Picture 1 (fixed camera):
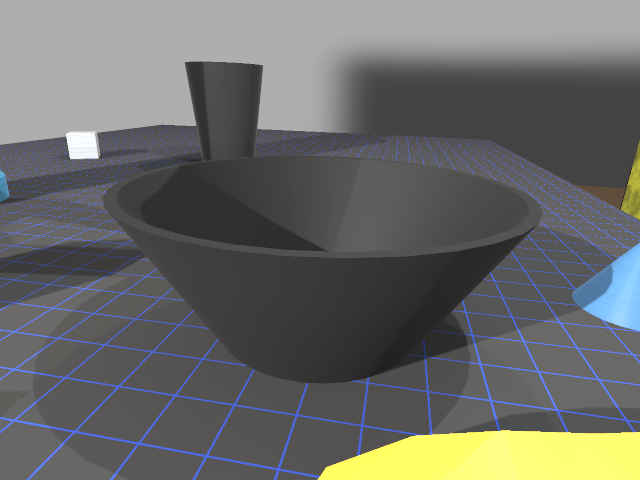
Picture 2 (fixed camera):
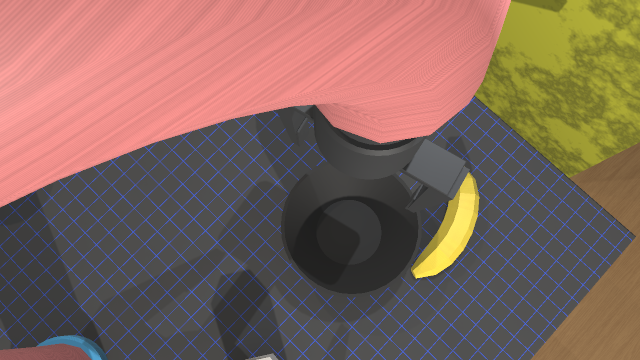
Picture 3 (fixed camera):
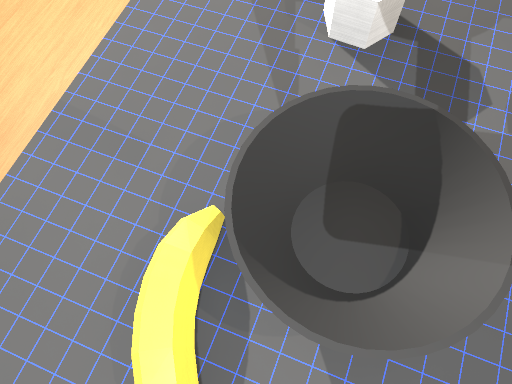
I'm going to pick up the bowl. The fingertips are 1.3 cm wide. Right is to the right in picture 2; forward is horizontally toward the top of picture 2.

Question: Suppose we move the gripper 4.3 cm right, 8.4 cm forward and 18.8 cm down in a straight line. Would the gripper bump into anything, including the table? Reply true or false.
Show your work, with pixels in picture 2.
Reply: Path of the gripper's tip: (356, 170) to (384, 133)
Height above the table: 21.8 cm to 3.0 cm
Nothing is in the way.
Answer: false
